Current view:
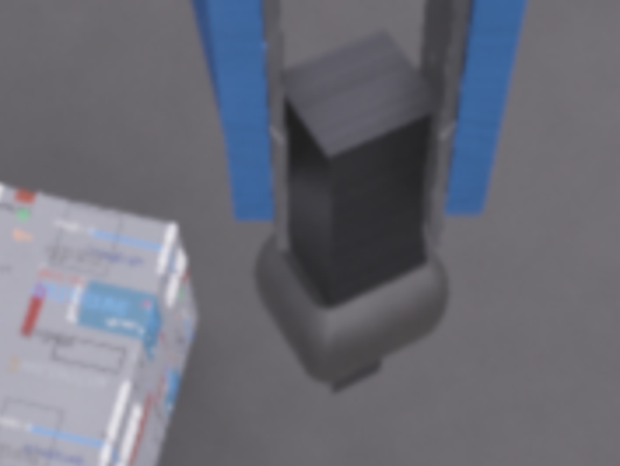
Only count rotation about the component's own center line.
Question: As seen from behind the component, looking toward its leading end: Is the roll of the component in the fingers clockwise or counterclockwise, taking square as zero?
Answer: Counterclockwise
